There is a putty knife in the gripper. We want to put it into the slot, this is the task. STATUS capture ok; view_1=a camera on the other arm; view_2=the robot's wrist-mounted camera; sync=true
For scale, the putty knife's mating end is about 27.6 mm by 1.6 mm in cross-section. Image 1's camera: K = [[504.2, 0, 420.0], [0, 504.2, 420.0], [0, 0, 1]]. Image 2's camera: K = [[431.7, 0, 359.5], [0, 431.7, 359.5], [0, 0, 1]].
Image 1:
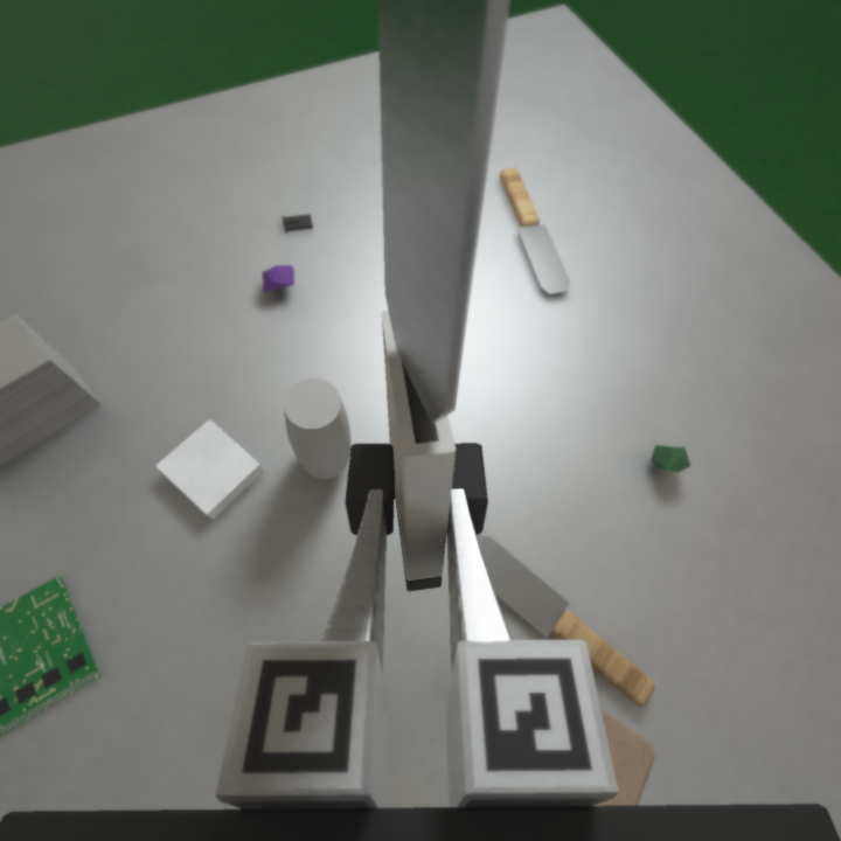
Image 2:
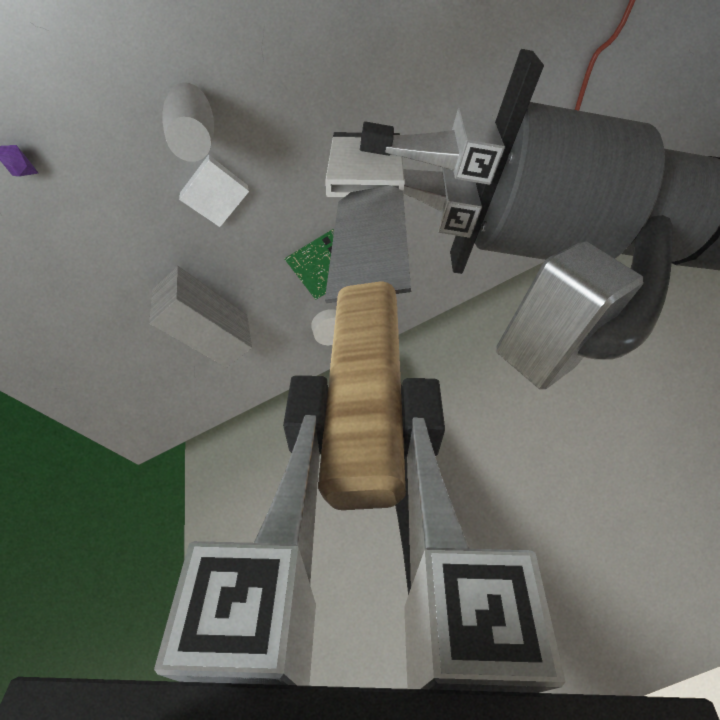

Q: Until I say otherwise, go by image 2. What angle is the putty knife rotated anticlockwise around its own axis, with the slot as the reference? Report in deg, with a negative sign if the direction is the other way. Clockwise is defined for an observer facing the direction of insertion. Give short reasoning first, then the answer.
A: Across its tip, its midline runs from (350, 193) to (391, 186)
Matched to the slot, that would run from (350, 189) to (391, 190)
So it's rolled about 11° anticlockwise
Answer: 11

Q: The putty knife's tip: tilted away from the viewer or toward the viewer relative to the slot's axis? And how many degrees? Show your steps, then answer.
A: Tip at (370, 189)
50 mm back along its center line: (368, 253)
If it were straight, that would be at (369, 256)
The difference has a component of 3.2 px toward the viewer
At about 2.38 px/mm, that's 3.2 / 2.38 = 1.3 mm
Its tail end leans asin(1.3 / 50) = 1° that way, so its tip points away from the viewer
Answer: 1° away

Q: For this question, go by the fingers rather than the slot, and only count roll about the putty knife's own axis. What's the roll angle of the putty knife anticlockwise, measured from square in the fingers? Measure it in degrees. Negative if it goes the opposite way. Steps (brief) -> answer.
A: Across its tip, its midline runs from (350, 193) to (391, 186)
Square in the fingers, that would run from (350, 189) to (391, 189)
So it's rolled about 11° anticlockwise
Answer: 11

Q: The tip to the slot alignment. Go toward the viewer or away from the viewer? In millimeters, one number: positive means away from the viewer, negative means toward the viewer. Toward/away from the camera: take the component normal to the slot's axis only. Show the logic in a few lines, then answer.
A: Image 2: tip at (370, 189), slot at (364, 188)
Image 1: tip at (414, 383), slot at (414, 372)
Let g be the gap along the axis, d the offset away from image 2's camera, and s the offset to the right in image 2
s ≈ 2.6 mm
In image 2 it looks 0.2 mm out along the axis: 0.45 g + 0.9 d - 0.01 s = 0.2
In image 1 it looks -1.7 mm out along the axis: 0.71 g - 0.09 d - 0.7 s = -1.7
Solving: g = 0.2 mm, d = 0.2 mm
Answer: -0.2

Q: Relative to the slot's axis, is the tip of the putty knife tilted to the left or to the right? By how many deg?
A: 0°
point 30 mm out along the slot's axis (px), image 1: (413, 196)
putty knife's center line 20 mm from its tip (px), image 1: (418, 277)
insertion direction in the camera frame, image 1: [-0.01, 0.64, 0.77]
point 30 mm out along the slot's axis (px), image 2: (363, 225)
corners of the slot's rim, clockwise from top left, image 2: (330, 184), (399, 185), (398, 193), (331, 192)
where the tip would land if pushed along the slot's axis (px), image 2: (370, 189)
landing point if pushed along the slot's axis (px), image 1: (414, 383)
